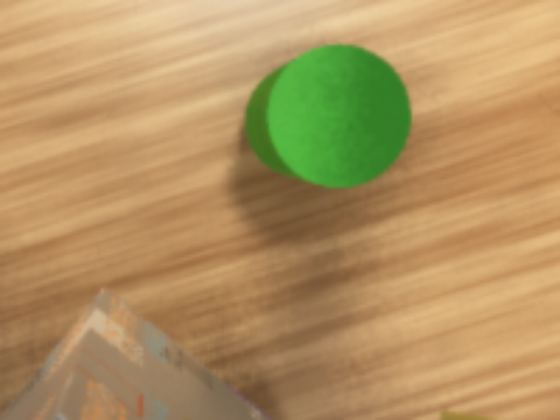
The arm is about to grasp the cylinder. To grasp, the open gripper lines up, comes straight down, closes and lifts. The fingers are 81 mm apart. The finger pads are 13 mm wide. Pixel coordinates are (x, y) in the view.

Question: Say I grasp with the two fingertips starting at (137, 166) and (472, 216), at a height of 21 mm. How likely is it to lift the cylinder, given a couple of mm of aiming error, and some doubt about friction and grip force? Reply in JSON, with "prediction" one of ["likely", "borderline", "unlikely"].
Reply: {"prediction": "borderline"}
